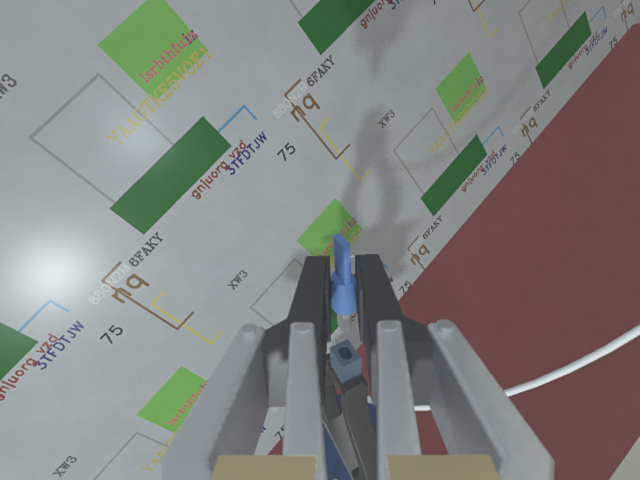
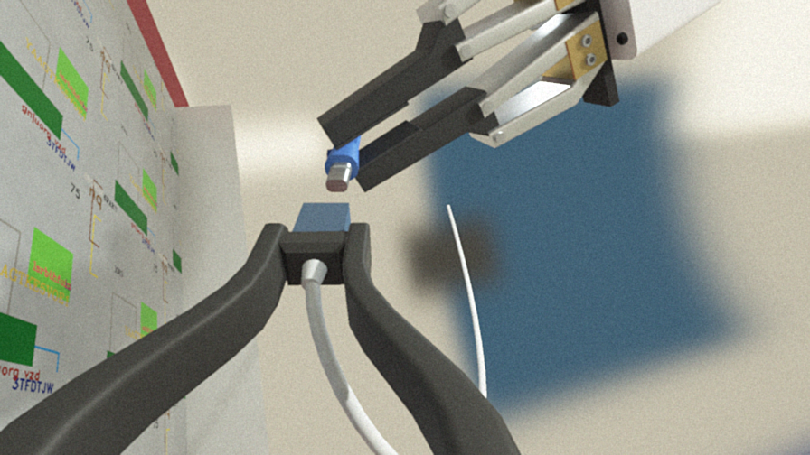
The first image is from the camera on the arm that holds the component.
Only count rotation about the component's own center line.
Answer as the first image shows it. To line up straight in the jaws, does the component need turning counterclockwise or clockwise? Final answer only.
Clockwise

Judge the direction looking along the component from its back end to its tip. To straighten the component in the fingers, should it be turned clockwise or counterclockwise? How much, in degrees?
Clockwise, 28°

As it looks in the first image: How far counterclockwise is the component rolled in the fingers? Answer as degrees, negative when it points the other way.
+28
